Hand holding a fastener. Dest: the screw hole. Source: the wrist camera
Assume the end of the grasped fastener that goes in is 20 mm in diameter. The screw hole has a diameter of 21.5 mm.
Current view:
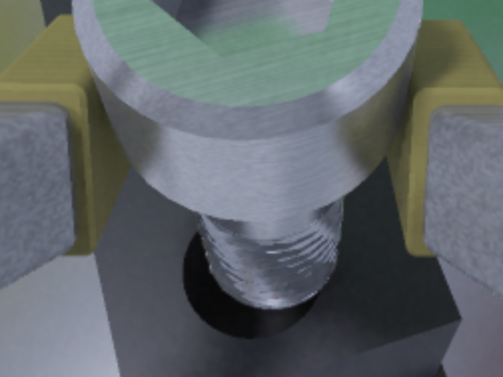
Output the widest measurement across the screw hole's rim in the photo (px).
143
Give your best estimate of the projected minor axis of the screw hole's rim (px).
134
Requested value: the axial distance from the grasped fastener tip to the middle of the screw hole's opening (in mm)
3.9
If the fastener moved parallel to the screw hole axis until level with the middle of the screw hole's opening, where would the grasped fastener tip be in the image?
(274, 256)
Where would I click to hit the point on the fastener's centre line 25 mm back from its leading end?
(267, 176)
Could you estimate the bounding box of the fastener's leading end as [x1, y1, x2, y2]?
[213, 191, 334, 306]
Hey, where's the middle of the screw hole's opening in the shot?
(253, 268)
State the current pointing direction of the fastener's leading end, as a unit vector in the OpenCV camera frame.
[-0.04, 0.51, 0.86]
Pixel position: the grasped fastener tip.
(273, 247)
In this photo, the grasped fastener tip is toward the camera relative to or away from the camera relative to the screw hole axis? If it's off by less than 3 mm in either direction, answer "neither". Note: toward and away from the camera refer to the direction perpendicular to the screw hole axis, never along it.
neither
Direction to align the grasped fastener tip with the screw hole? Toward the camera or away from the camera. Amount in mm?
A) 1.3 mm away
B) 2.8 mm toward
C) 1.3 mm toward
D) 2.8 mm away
C
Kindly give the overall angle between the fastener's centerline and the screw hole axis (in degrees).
0.0
